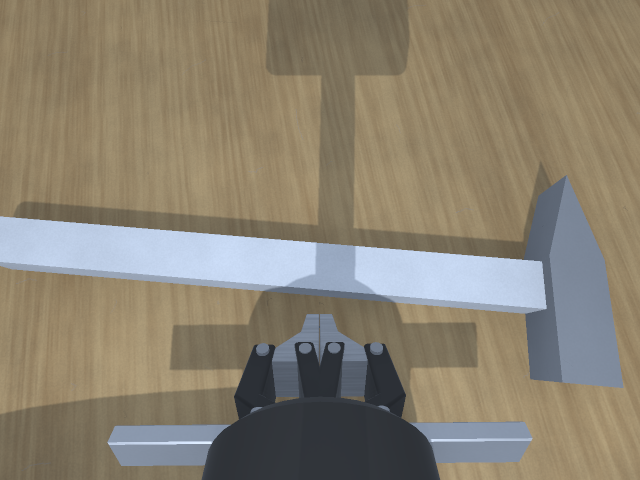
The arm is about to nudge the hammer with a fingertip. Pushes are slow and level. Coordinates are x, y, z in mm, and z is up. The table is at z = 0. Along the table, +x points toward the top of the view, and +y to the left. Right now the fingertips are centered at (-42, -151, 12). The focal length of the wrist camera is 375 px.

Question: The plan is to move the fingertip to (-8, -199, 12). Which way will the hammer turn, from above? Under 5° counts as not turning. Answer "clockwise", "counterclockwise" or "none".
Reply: clockwise

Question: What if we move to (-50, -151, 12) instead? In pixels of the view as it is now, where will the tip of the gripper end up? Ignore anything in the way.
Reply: (319, 351)

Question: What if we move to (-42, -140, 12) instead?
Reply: (293, 331)

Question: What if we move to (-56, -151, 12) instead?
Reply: (319, 367)

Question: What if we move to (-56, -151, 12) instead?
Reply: (319, 365)
